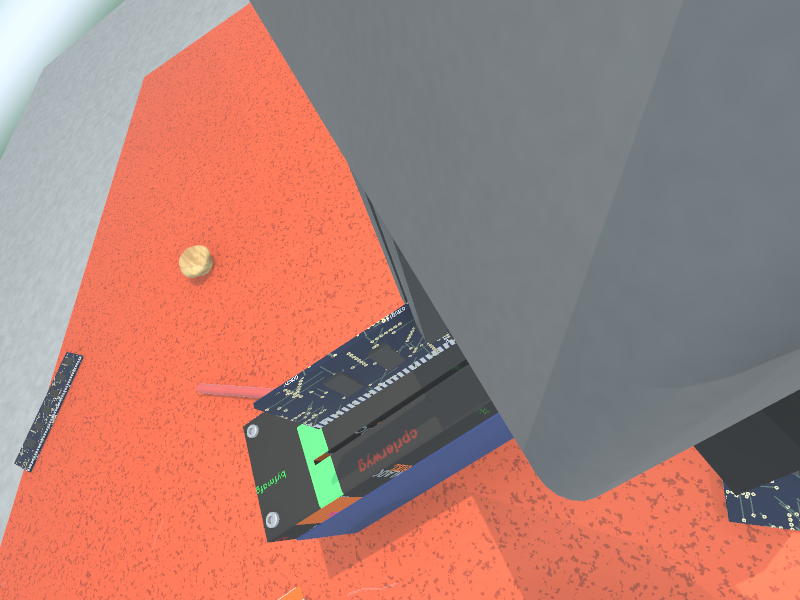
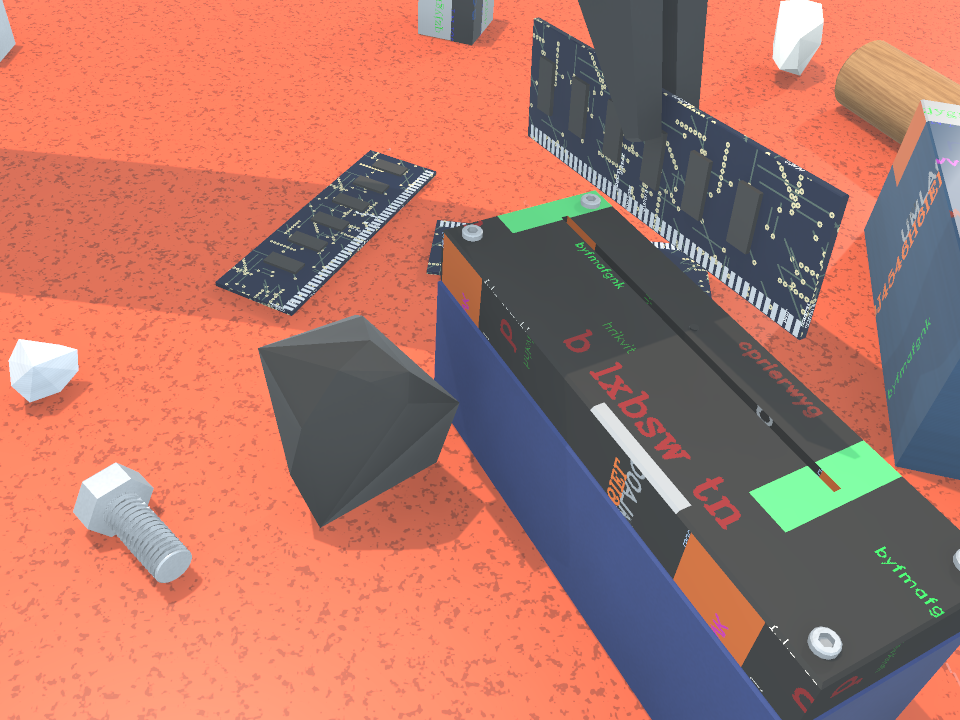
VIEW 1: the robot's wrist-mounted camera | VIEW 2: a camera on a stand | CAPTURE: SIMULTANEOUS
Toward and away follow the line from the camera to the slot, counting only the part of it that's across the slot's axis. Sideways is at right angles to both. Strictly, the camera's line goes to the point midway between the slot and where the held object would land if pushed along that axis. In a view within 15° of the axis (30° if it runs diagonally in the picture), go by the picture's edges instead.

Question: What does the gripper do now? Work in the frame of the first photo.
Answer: Swing the held circuit board's tail end 5° toward the bottom of the picture and 2° further from the camera, pivoting on its leading end. Move the held circuit board 17 mm toward the bottom of the picture and 9 mm further from the camera. Then slide it straight in.
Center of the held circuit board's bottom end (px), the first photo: x=450, y=343
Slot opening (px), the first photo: x=423, y=390
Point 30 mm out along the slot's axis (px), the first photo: x=379, y=369
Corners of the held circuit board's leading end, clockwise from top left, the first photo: x=324, y=420, x=585, y=255, x=589, y=259, x=325, y=425
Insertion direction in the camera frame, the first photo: [0.46, 0.37, 0.81]
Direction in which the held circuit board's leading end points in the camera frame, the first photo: [0.39, 0.42, 0.82]
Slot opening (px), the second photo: x=680, y=332
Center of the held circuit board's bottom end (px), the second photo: x=644, y=221
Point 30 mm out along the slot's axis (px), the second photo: x=712, y=222
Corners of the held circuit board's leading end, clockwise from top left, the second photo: x=532, y=140, x=538, y=138, x=795, y=331, x=789, y=333
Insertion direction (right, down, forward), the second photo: [-0.06, 0.72, 0.69]
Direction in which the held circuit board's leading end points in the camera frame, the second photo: [-0.01, 0.77, 0.63]
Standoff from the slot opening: 18 mm
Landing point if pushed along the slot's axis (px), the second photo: x=630, y=282
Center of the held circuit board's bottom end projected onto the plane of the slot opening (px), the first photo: x=470, y=358
